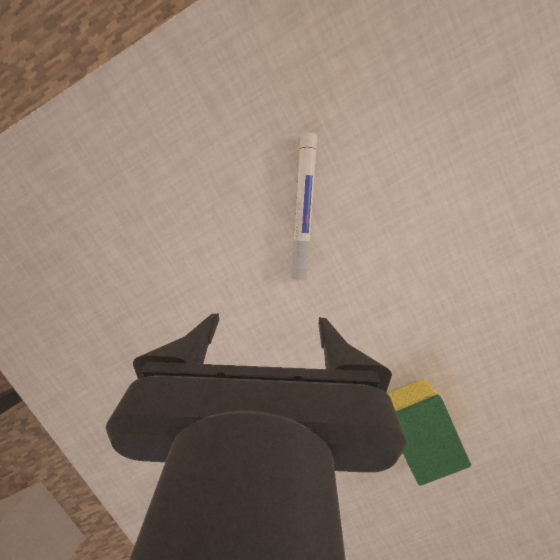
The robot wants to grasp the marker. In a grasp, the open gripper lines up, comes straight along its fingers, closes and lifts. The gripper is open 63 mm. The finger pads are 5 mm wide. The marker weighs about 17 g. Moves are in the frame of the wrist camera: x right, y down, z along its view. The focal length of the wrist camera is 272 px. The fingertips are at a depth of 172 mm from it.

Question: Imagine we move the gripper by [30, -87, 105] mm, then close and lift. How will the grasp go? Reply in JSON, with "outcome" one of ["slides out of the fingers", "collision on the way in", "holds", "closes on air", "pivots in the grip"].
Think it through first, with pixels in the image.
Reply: Open fingertips: [271, 217] and [332, 219]
Their height above the table: 6 mm
Way in: clear.
The fingers overlap it by 11 mm from their tips.
Width at the pads: 15 mm
Once gripped, the pads press on it head-on.
Weight: about 17 g
Center of mass: [303, 210]
The pads can hold that.
Answer: {"outcome": "holds"}
